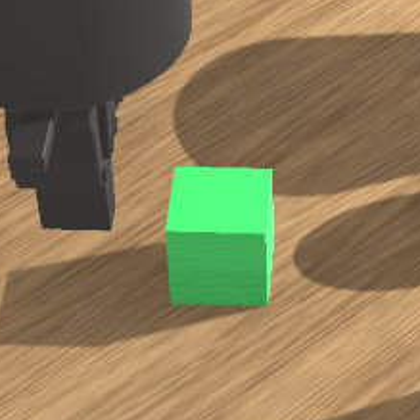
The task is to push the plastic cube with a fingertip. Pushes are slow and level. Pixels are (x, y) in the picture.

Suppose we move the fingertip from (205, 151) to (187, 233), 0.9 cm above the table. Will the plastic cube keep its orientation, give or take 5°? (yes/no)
no
